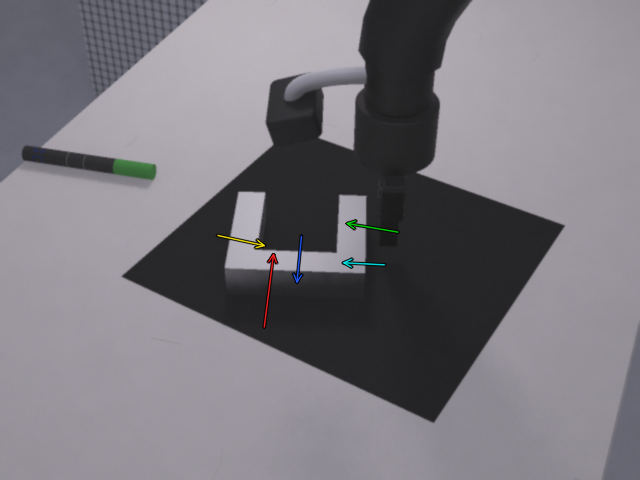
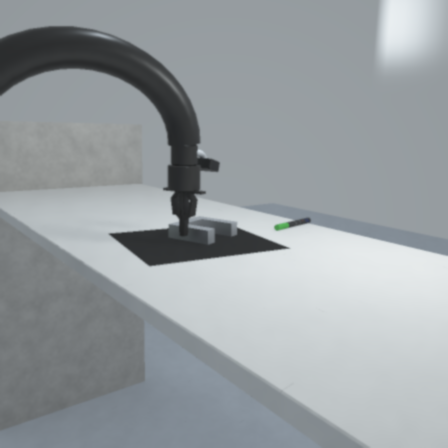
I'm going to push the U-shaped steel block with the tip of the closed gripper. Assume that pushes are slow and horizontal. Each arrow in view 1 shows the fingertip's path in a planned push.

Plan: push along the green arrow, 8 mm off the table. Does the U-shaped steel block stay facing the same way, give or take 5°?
No.
